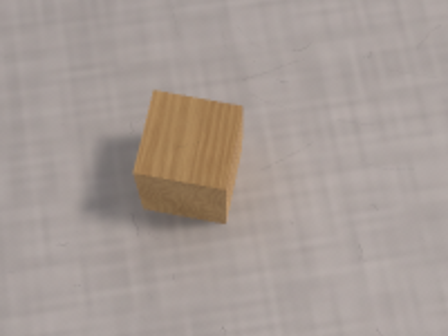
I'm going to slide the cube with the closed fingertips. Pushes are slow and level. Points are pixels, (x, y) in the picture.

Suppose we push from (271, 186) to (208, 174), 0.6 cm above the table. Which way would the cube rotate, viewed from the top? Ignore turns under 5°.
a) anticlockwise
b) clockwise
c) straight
c
